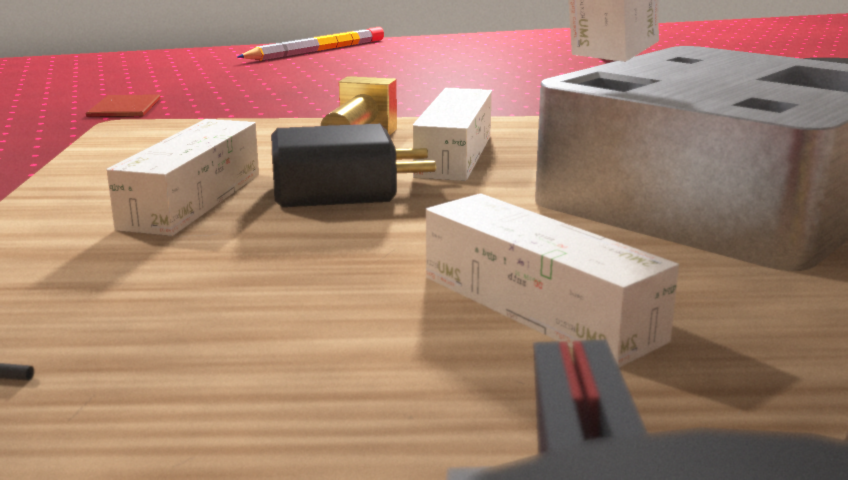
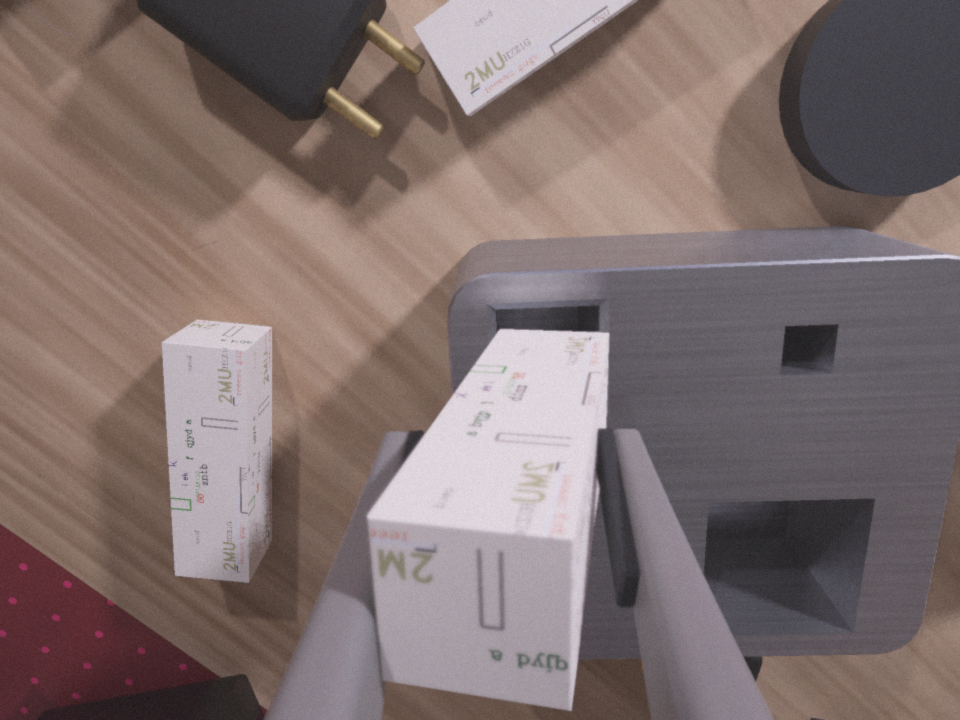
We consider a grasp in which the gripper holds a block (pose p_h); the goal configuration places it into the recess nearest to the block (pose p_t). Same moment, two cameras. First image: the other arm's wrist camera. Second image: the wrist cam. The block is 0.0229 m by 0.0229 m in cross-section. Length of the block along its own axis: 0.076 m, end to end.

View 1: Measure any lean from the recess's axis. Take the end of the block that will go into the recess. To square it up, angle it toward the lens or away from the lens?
Toward the lens

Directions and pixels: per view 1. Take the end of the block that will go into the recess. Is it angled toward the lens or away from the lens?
Away from the lens

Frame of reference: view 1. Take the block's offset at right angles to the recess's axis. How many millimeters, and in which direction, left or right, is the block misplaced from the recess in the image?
0.8 mm, right

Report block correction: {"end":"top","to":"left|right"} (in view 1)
{"end":"top","to":"right"}

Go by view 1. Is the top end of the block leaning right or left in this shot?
Left.
